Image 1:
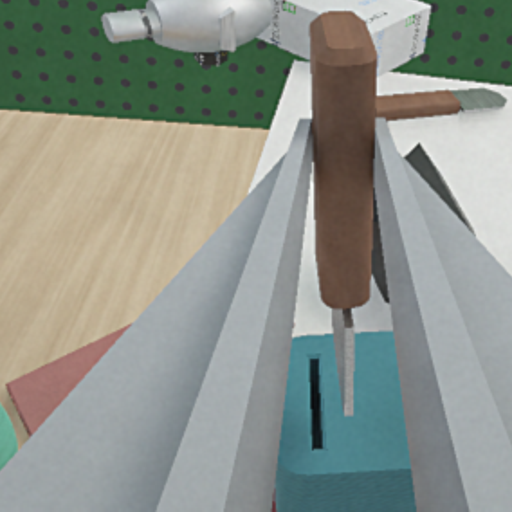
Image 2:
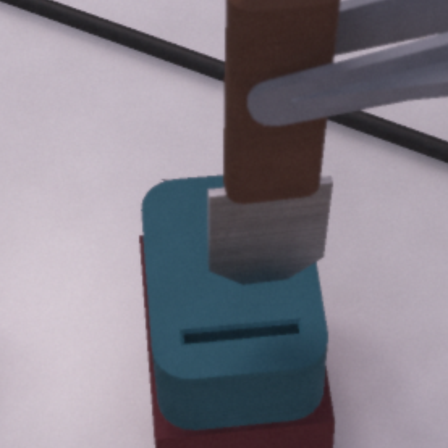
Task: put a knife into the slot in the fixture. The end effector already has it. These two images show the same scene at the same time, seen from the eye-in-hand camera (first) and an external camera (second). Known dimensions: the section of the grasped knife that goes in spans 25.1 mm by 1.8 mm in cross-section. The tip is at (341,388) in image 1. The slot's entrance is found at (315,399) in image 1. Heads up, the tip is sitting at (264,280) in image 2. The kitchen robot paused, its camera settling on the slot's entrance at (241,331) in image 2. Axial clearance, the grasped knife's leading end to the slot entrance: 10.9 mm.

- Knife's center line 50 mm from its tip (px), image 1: (341,226)
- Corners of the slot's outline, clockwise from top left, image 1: (308,356), (318,356), (323,447), (311,448)
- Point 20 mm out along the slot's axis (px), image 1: (314,342)
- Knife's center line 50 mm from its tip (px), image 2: (273,140)
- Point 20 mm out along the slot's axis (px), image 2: (241,283)
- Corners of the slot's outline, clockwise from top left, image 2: (183,332), (298,321), (299,331), (184,342)
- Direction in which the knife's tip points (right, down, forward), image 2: [-0.04, 0.57, 0.82]
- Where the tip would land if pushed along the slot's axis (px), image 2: (264,306)
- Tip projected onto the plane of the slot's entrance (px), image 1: (341,418)
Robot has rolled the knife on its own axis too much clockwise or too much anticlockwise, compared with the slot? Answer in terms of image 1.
anticlockwise
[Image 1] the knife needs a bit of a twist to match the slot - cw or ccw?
cw
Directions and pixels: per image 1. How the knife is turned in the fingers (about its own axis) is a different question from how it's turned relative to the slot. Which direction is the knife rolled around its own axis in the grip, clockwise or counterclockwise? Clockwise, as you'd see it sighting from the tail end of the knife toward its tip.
Counterclockwise
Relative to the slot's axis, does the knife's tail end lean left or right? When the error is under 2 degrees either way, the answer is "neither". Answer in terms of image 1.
neither
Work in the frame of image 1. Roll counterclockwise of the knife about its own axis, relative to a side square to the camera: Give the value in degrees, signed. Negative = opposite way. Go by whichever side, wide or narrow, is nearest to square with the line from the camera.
7
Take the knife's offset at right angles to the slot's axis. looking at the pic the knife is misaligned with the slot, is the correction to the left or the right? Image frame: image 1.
to the left
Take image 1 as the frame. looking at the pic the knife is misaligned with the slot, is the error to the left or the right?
to the right
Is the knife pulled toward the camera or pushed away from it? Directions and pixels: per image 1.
pulled
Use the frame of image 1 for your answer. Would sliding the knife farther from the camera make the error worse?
No
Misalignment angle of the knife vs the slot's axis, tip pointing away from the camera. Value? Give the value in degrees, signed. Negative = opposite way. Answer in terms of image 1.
1
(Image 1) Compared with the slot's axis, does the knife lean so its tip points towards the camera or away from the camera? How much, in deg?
Away, 1 degree
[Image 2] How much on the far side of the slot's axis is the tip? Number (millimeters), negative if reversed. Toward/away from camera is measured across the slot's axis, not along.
6.7
